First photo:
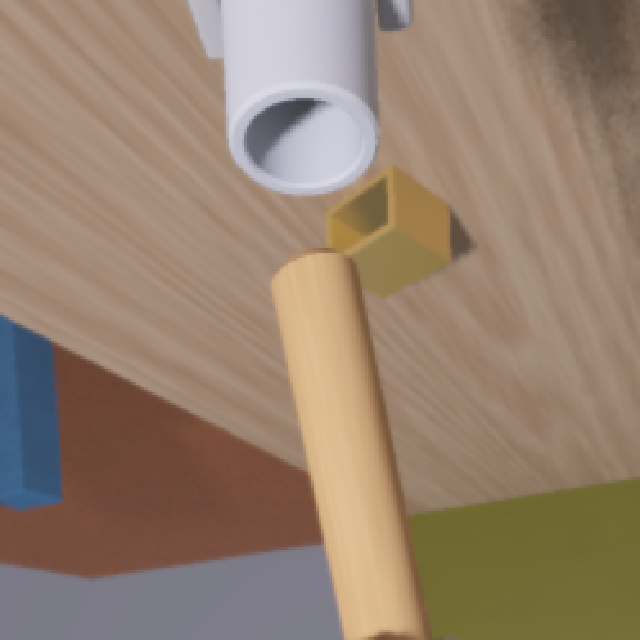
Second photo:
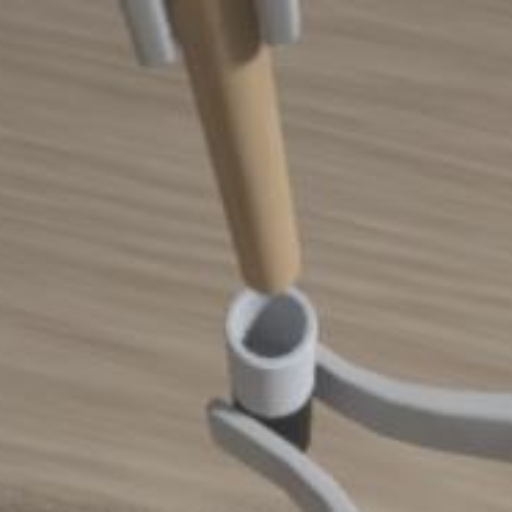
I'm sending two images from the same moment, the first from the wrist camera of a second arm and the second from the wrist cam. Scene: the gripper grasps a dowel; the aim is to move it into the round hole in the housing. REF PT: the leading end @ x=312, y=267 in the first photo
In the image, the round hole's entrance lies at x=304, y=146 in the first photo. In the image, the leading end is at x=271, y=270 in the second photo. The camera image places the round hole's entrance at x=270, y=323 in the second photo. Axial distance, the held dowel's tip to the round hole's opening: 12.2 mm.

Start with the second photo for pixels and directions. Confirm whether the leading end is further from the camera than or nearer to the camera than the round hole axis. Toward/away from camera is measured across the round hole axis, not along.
Nearer
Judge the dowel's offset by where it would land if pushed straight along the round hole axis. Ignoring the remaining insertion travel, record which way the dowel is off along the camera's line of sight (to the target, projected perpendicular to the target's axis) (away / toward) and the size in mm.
Toward, 1 mm
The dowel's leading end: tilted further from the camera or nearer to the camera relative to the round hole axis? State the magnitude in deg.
Further, 6°
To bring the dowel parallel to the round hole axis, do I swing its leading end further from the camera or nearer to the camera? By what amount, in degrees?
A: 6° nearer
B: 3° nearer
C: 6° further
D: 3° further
A
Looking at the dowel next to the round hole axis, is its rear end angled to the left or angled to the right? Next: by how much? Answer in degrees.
Left, 7°
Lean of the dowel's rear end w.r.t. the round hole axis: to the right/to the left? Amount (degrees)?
Left, 7°
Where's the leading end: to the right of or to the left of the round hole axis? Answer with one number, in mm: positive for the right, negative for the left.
0
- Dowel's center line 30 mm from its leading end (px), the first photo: x=373, y=565
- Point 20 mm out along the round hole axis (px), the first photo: x=314, y=351
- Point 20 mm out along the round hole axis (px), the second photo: x=266, y=222
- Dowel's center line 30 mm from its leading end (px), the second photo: x=234, y=95
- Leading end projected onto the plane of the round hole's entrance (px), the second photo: x=273, y=327
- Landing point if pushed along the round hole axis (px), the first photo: x=306, y=140
